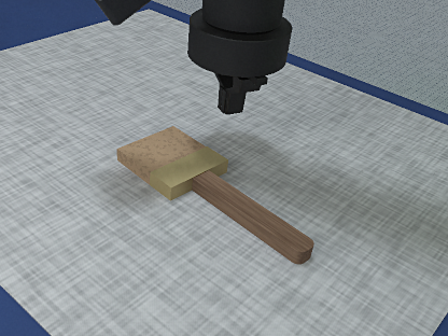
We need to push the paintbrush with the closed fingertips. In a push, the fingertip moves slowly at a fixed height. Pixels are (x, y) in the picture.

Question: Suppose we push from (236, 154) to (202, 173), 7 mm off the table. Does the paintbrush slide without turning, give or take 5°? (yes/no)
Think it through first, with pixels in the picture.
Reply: In the picture, it goes mostly left.
The center of mass is at (196, 177).
The push's line passes through the center of mass.
Pushing left, through the center of mass, slides it with almost no turn.
Answer: yes
